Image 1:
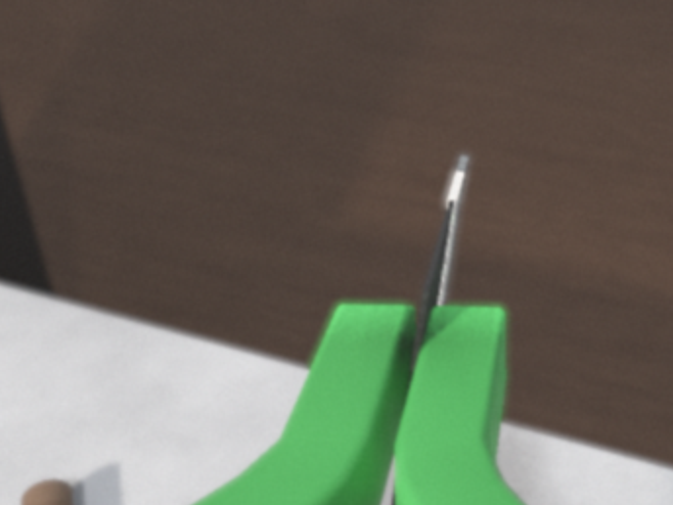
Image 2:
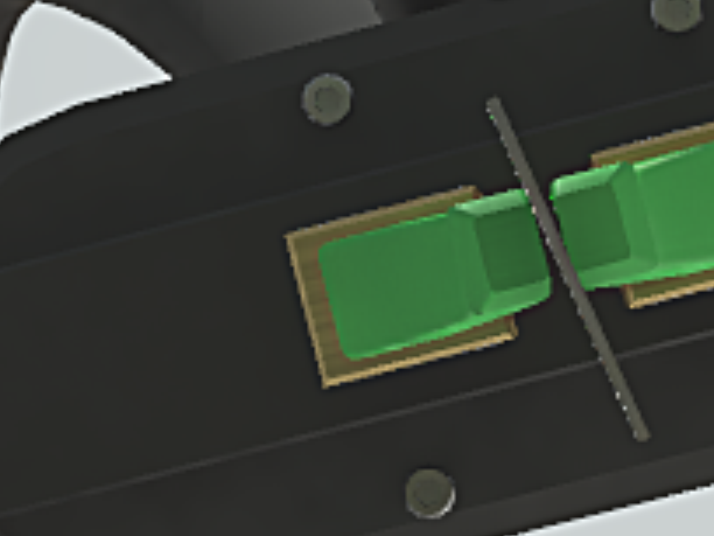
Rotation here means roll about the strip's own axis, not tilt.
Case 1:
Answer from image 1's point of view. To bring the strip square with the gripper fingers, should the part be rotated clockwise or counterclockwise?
Counterclockwise
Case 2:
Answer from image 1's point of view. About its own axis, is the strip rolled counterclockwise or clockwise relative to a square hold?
Clockwise
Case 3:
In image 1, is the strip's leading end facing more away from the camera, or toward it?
Away
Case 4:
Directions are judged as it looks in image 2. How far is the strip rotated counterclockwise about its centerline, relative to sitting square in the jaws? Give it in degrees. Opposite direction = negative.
10
